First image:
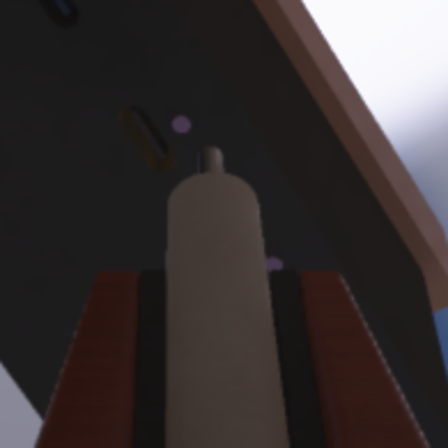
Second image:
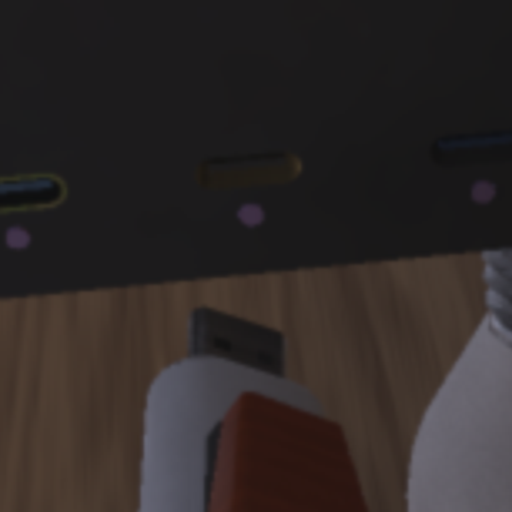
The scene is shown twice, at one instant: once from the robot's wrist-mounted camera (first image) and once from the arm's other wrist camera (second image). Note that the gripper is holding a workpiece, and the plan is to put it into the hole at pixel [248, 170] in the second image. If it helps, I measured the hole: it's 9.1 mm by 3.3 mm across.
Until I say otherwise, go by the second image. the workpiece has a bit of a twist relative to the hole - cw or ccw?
cw
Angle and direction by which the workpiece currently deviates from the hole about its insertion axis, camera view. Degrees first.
28° clockwise
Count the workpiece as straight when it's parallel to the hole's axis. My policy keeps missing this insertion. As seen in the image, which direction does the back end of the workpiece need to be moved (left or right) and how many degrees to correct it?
Right, 4 degrees
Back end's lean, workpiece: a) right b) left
b
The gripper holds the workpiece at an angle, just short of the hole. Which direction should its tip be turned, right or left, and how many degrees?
Left, 4 degrees
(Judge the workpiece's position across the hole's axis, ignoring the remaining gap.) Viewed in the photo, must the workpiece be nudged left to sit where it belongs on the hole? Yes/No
No
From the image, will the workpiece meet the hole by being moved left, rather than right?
No
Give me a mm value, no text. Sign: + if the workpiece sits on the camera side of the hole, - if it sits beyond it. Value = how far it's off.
-7.5
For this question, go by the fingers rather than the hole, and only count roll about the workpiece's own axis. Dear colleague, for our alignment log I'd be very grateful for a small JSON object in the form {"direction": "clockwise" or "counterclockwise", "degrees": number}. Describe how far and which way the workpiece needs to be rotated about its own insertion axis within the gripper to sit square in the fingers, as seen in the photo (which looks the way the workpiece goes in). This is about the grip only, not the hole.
{"direction": "clockwise", "degrees": 4}
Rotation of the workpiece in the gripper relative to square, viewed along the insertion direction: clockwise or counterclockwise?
Counterclockwise
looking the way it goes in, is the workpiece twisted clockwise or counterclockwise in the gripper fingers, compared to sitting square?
counterclockwise
